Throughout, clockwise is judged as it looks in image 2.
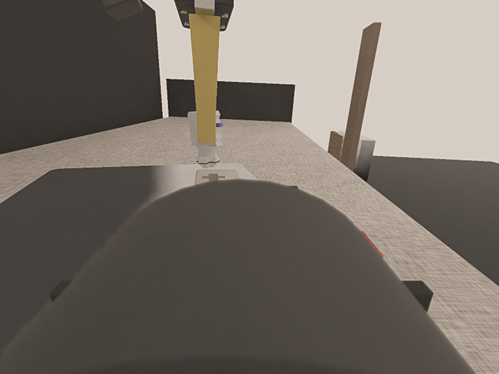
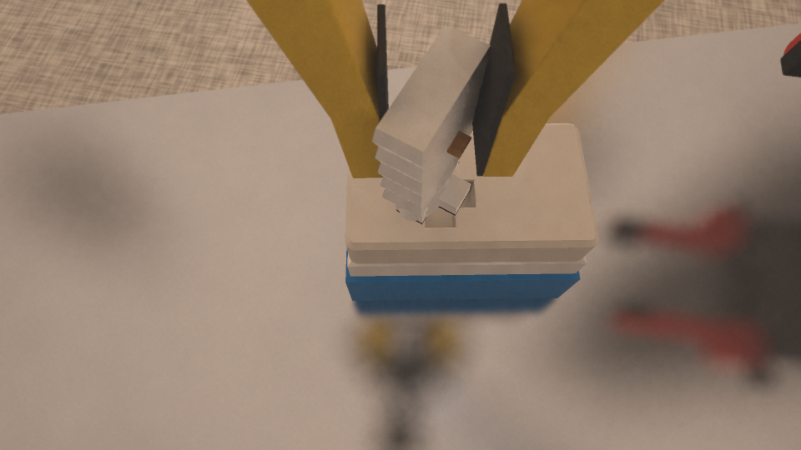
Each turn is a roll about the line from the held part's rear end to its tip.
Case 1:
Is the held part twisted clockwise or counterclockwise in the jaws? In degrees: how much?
31 degrees clockwise
